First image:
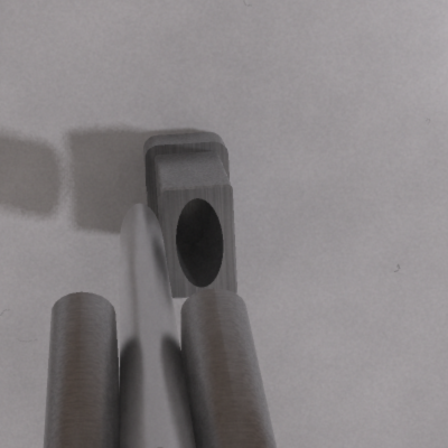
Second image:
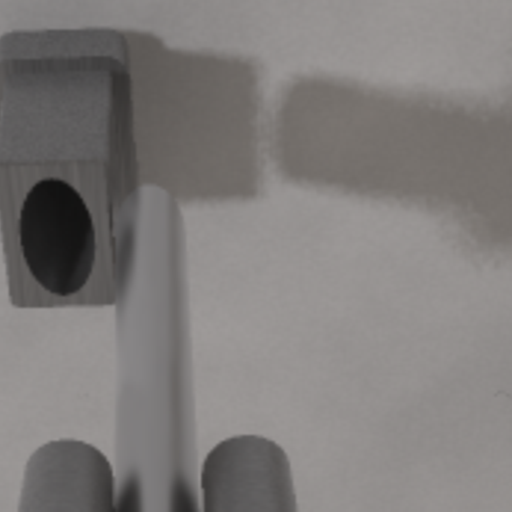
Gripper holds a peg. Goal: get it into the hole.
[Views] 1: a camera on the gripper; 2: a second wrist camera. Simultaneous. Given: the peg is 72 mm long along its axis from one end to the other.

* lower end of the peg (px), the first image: (141, 248)
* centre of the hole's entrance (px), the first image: (199, 243)
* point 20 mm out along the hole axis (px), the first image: (214, 298)
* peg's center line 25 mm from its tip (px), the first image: (146, 309)
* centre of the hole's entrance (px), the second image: (57, 238)
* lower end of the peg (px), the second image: (150, 239)
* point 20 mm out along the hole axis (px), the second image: (48, 356)
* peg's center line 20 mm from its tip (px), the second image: (153, 369)
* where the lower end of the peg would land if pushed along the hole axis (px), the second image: (150, 235)
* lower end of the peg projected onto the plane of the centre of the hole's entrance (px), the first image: (141, 246)

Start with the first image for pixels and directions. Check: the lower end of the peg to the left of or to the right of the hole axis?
left

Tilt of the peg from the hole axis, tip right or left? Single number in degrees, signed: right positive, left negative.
0

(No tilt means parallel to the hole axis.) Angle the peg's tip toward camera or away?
toward

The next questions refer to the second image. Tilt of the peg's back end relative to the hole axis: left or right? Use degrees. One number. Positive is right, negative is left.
+1

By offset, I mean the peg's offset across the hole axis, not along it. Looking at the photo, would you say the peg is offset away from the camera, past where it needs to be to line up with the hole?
No

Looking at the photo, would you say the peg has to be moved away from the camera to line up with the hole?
Yes
